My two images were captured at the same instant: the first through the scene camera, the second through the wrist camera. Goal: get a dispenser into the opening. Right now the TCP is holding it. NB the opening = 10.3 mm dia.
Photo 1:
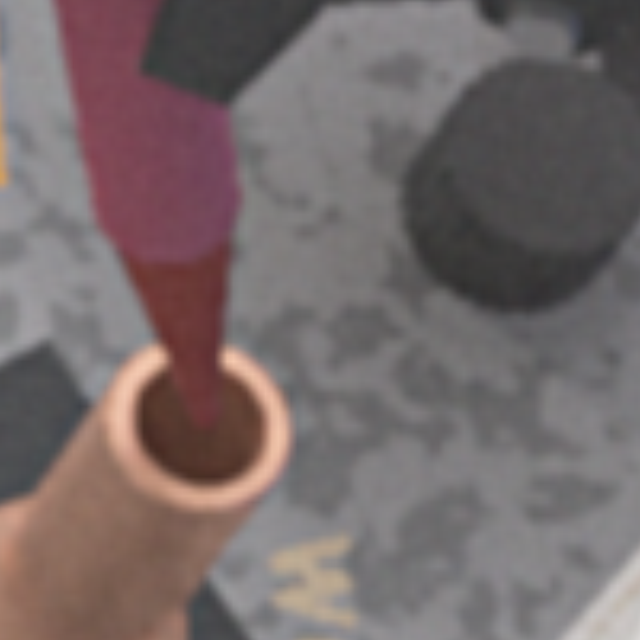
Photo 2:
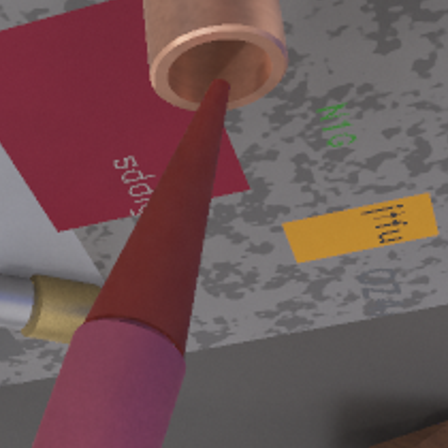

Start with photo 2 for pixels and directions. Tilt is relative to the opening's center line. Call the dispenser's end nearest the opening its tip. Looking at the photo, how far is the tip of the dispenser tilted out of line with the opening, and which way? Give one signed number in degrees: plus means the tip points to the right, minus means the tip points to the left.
20°
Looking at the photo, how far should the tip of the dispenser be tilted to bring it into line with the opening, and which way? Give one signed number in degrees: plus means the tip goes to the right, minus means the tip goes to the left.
-20°
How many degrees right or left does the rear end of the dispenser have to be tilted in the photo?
20° right.
